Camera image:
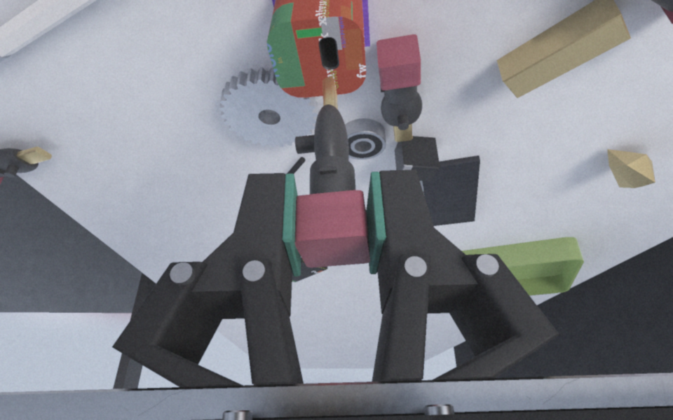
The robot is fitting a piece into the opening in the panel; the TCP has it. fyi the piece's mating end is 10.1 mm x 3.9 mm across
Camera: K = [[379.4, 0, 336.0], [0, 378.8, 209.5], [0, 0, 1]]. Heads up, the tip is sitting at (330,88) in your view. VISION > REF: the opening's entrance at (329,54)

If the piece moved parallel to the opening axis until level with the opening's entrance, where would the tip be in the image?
(331,64)
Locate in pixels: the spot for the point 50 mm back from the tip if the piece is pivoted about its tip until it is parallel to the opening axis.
(326,209)
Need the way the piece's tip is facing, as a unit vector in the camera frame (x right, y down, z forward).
[-0.03, -0.87, 0.50]
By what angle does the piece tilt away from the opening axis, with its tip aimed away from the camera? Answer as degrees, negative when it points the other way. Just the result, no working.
-5
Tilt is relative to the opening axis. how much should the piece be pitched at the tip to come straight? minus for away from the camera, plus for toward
-5°
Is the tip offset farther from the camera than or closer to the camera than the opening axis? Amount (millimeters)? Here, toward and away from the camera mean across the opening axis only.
farther, 4.1 mm
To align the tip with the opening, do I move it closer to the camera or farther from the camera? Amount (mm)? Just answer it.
closer, 4.1 mm
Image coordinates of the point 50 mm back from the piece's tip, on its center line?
(333,217)
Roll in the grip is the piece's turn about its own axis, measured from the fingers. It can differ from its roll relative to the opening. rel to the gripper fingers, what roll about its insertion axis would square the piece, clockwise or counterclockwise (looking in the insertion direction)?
clockwise
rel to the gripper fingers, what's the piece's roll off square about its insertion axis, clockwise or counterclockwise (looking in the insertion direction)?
counterclockwise
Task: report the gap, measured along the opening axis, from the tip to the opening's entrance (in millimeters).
13.7 mm
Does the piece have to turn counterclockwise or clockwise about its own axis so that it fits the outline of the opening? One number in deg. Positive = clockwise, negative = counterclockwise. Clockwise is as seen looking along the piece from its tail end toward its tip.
1
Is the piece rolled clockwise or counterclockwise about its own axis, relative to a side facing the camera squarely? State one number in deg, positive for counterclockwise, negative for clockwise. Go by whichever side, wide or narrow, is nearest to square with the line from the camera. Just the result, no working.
7
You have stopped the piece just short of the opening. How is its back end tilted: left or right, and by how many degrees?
Right, 2°
